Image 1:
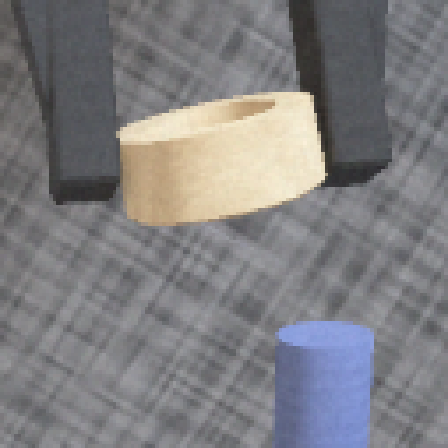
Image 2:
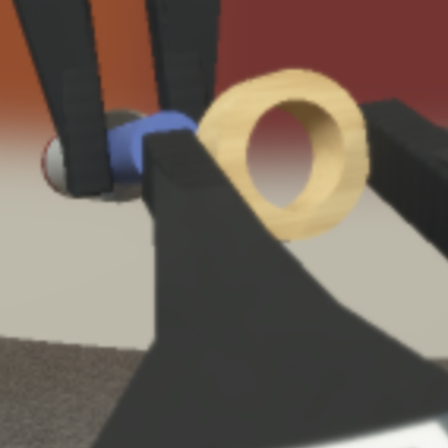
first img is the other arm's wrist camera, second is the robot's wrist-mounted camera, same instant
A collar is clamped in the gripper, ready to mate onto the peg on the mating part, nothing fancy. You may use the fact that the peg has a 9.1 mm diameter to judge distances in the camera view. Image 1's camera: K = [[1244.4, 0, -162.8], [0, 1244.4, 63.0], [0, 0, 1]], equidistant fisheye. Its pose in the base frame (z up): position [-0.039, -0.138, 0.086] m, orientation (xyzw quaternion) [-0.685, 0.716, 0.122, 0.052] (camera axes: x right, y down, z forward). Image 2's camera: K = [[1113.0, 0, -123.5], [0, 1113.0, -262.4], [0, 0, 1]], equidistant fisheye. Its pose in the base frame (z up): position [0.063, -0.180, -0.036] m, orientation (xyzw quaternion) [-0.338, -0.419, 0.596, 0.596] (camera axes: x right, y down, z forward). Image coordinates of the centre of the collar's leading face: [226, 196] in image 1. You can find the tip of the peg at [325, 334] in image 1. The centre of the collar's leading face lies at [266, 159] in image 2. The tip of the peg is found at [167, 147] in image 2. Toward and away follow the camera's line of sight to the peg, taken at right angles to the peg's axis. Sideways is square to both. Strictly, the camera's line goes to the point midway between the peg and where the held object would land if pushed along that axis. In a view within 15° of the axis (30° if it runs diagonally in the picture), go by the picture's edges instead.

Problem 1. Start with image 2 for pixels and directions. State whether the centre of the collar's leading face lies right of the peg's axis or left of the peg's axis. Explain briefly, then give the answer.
Leading end at [266, 159], peg at [167, 147]
Gap along the axis ≈ 12.9 mm
Pushed straight on, it lands at [238, 161]
Its miss has a component of 70.5 px right
Scale that way ≈ 7.84 px/mm
Offset = 70.5 / 7.84 = 9.0 mm
Final answer: right

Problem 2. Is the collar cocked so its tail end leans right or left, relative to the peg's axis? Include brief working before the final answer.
Leading end at [266, 159]
10 mm back along its center line: [307, 153]
If it were straight, that would be at [292, 156]
The difference has a component of 16.4 px right
At about 8.98 px/mm, that's 16.4 / 8.98 = 1.8 mm
Its tail end leans asin(1.8 / 10) = 10° that way, so its leading end points left
Final answer: right

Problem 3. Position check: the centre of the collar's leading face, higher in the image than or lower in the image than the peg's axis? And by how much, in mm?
2.5 mm lower

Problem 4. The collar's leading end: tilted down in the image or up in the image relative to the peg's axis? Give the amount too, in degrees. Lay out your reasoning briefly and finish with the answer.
Leading end at [266, 159]
10 mm back along its center line: [307, 153]
If it were straight, that would be at [292, 156]
The difference has a component of 1.8 px up in the image
At about 9.35 px/mm, that's 1.8 / 9.35 = 0.2 mm
Its tail end leans asin(0.2 / 10) = 1° that way, so its leading end points down in the image
Final answer: 1° down
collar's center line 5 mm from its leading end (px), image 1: [216, 143]
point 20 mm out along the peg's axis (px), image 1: [327, 116]
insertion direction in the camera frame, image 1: [0.05, 1.00, 0.05]
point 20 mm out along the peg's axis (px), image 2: [202, 141]
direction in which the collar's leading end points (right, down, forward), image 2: [-0.12, 0.40, 0.91]
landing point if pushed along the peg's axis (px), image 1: [225, 332]
